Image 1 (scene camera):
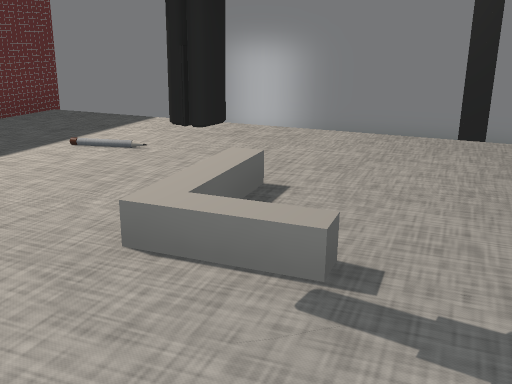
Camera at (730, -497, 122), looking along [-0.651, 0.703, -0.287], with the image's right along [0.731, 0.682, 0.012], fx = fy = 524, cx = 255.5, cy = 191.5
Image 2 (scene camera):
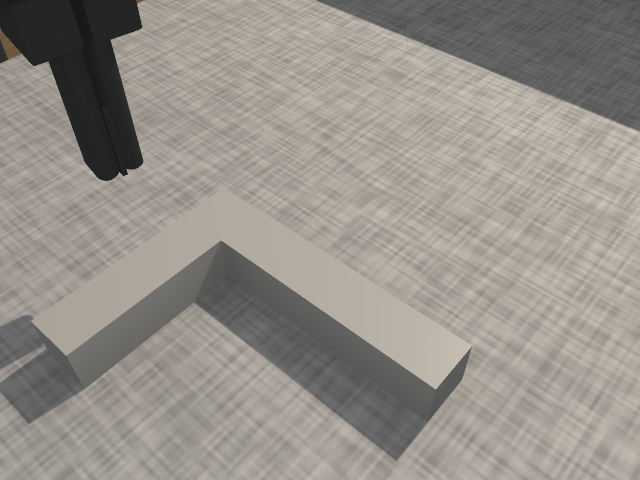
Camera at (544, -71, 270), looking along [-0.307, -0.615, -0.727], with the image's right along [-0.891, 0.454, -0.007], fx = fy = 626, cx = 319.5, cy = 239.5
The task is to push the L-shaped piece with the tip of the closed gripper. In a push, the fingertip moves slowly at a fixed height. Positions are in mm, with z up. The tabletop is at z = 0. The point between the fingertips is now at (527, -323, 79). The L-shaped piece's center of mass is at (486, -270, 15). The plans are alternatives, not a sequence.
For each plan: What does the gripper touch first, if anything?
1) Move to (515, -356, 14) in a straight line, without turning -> Nothing
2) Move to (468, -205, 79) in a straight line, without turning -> Nothing
